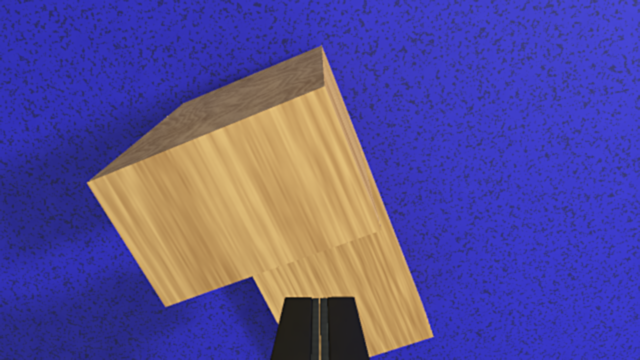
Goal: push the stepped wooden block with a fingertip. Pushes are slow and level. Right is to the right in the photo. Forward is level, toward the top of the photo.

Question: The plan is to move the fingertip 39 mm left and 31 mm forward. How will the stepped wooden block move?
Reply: It slides, and turns clockwise by about 25° (seen from above).

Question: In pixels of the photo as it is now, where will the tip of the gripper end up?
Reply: [143, 223]

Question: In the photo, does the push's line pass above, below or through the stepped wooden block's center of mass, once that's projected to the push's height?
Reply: Below it

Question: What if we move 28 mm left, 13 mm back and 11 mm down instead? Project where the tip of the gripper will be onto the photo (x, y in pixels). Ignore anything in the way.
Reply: [219, 347]

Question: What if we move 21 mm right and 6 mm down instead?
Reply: [400, 319]
